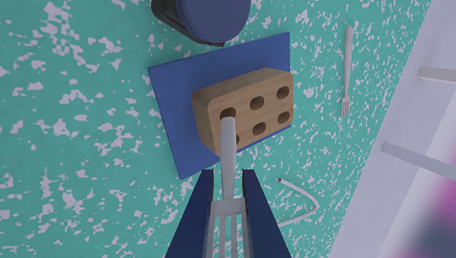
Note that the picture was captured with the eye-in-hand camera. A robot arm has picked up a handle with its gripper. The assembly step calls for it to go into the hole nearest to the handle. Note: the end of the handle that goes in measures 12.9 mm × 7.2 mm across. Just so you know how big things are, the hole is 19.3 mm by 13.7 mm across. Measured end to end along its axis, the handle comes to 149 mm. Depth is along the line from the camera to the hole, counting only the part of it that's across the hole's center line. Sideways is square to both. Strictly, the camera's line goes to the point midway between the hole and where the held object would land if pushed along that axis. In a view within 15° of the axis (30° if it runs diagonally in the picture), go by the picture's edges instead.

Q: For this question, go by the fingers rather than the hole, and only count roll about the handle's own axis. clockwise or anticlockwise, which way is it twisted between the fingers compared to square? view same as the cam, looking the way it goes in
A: anticlockwise

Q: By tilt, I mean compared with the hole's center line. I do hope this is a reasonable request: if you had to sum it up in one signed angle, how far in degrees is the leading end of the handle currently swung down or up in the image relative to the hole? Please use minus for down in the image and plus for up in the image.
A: +20°

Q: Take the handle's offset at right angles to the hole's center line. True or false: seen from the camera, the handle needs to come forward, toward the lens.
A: False

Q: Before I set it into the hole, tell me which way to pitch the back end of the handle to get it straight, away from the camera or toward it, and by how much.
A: Away from the camera by 26°

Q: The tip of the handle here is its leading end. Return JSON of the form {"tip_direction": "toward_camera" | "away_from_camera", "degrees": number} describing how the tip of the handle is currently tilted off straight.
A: {"tip_direction": "away_from_camera", "degrees": 26}

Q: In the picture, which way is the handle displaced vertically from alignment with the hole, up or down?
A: Down

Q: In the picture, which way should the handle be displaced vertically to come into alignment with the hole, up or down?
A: Up

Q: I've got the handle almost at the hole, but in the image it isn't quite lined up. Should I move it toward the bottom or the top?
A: top
